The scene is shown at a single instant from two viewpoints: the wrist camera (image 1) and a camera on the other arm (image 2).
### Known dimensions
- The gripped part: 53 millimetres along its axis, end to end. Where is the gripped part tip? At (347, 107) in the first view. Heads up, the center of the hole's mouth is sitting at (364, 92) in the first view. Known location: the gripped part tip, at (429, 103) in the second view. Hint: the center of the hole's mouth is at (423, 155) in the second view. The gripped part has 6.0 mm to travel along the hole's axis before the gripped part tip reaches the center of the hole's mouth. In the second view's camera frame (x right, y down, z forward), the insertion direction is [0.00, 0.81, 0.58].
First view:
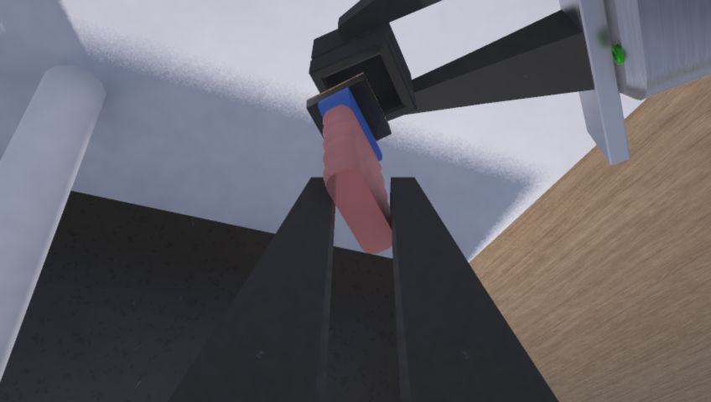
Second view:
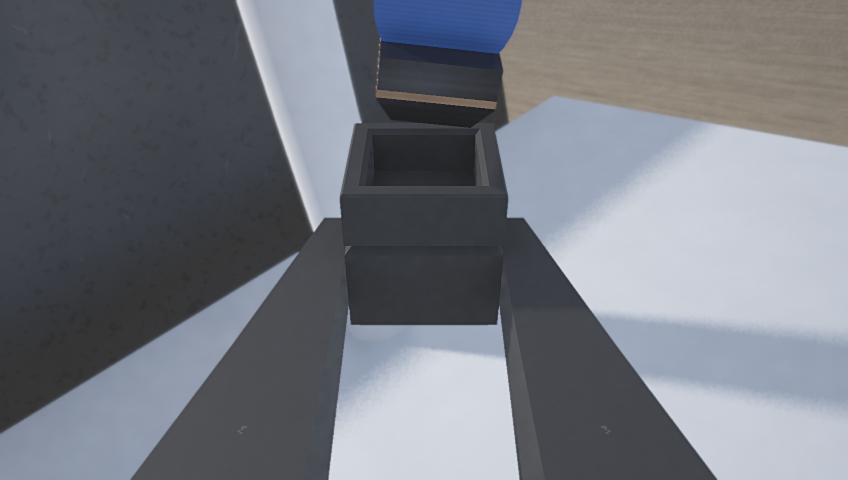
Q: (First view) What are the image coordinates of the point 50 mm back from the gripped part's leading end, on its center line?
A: (360, 203)
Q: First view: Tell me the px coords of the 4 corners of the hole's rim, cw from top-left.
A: (324, 78), (380, 55), (402, 105), (349, 126)
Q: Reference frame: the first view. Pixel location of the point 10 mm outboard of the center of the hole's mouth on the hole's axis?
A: (364, 111)
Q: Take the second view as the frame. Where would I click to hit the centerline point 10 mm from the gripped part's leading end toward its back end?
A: (439, 36)
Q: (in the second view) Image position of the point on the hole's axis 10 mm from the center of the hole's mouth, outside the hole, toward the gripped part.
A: (423, 87)
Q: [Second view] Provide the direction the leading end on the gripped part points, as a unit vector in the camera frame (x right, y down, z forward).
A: [-0.12, 0.73, 0.67]
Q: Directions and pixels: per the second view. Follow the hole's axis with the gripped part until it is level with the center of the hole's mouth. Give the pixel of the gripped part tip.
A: (429, 141)
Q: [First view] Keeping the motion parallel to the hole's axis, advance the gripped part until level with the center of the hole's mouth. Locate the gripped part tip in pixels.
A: (348, 95)
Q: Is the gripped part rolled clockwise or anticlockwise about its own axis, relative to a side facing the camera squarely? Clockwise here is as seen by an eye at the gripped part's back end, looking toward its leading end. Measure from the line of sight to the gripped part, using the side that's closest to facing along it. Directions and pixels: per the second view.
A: Anticlockwise
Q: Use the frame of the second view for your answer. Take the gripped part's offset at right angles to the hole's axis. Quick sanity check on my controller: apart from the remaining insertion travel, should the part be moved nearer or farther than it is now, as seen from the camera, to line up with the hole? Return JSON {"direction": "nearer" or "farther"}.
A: {"direction": "nearer"}
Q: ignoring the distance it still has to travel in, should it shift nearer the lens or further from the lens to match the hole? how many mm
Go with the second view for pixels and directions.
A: nearer the lens, 4.3 mm
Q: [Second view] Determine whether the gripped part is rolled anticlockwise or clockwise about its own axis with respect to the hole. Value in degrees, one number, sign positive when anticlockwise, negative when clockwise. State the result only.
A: +1.5
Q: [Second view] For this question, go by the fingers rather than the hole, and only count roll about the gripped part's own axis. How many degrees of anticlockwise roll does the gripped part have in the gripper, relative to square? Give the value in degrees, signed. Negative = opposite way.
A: +25.8
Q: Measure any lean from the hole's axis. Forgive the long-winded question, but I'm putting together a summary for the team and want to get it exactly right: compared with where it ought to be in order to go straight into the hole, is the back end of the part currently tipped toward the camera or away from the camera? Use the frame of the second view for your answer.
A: Toward
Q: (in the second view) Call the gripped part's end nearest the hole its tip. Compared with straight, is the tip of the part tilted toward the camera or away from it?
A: The tip is tilted 6.8° away from the camera.
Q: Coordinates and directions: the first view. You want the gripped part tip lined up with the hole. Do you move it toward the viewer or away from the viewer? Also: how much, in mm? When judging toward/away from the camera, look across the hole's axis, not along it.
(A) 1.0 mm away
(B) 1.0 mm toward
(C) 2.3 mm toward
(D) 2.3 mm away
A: B
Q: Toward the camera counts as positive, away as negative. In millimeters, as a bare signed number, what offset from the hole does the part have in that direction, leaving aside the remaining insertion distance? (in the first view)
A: -1.0
